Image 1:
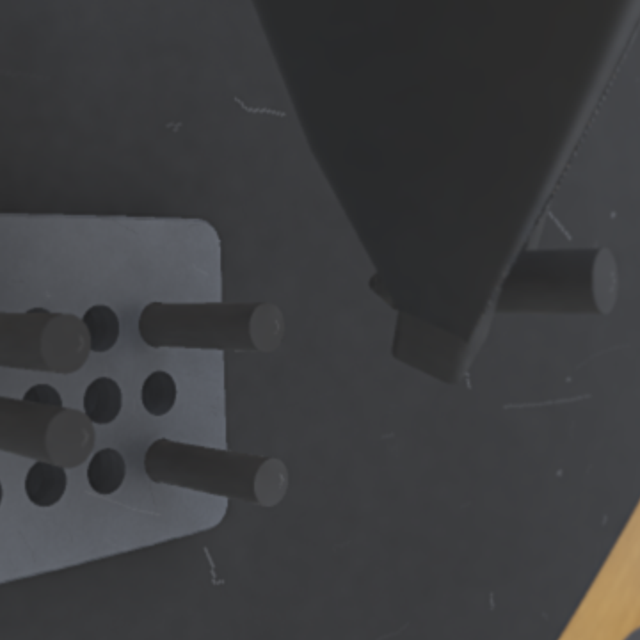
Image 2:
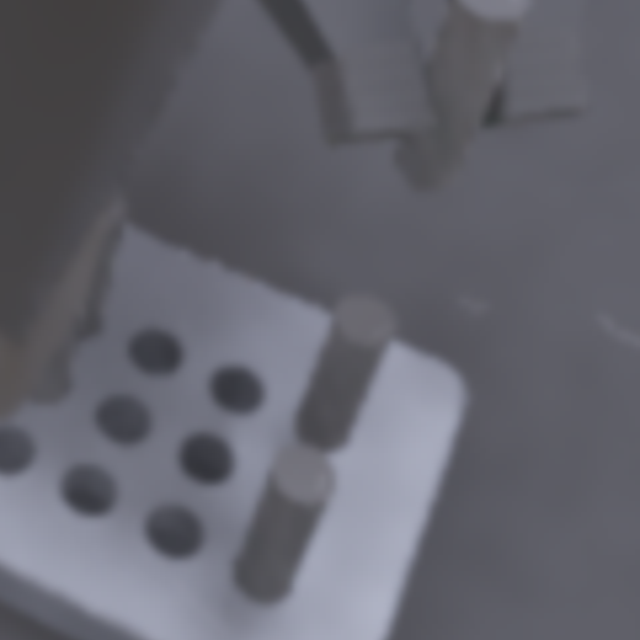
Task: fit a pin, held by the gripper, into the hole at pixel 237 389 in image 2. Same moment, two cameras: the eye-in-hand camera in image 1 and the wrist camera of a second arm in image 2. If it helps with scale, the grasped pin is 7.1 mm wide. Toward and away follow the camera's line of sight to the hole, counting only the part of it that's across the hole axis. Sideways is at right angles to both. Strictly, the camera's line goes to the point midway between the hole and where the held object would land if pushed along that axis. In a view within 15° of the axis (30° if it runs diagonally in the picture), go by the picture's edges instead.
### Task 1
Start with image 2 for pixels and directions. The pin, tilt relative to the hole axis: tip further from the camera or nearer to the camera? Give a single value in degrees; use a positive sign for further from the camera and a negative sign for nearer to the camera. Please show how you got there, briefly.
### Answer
If it were straight, the pin would be seen about 41° from end-on
It's seen about 40° from end-on
Its tail end leans 41 - 40 = 1° nearer to the camera, so its tip points further from the camera
=> 1

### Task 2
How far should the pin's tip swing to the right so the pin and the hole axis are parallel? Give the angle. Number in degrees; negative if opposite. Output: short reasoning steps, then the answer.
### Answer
Tip at [418, 185]
30 mm back along its center line: [488, 5]
If it were straight, that would be at [491, 5]
The difference has a component of 2.7 px to the left
At about 10.68 px/mm, that's 2.7 / 10.68 = 0.3 mm
Its tail end leans asin(0.3 / 30) = 1° that way, so its tip points to the right
=> -1
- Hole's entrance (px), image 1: [100, 328]
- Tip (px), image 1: [373, 283]
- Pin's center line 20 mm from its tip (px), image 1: [511, 281]
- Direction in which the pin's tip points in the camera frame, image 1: [-0.71, 0.00, 0.71]
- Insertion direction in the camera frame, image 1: [-0.71, 0.01, 0.70]
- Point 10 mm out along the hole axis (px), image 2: [251, 348]
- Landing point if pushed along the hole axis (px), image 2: [335, 391]
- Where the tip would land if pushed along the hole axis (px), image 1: [154, 288]
